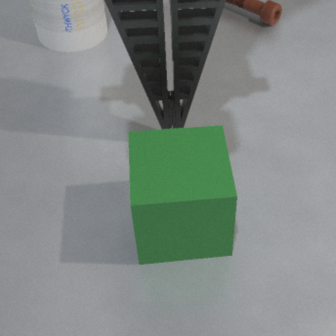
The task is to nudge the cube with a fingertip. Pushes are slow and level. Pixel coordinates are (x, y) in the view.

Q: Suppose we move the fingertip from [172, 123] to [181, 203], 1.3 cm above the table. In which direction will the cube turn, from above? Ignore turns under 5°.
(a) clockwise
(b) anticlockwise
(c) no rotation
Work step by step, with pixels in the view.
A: In the view, it goes mostly down.
The center of mass is at [181, 194]. Projected to the push's height, it's at [181, 206].
The push's line passes through the center of mass.
Pushing down, through the center of mass, slides it with almost no turn.
Answer: c
